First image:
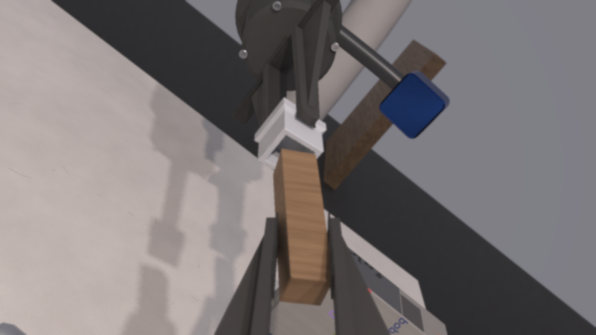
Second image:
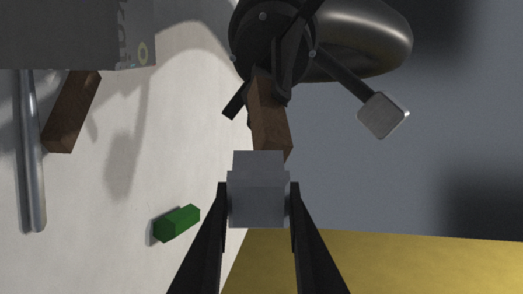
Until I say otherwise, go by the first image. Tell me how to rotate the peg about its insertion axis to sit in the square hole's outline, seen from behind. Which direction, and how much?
Clockwise, 21 degrees

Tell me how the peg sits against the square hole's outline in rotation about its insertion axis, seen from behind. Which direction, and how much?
Counterclockwise, 21 degrees

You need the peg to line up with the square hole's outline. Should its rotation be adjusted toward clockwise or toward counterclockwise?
It should be adjusted toward clockwise.

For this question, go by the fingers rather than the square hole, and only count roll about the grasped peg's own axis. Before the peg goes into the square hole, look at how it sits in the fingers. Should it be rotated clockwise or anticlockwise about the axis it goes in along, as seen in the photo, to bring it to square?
It should be rotated anticlockwise.

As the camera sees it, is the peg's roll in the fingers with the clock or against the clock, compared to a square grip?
with the clock

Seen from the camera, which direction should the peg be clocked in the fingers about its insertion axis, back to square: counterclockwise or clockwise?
counterclockwise

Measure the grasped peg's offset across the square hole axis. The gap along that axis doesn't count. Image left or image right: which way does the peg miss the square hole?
Image right

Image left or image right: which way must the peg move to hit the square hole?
Image left

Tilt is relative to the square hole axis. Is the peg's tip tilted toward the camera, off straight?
Yes.

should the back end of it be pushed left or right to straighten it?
left

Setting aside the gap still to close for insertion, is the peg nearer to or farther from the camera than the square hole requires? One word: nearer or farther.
nearer
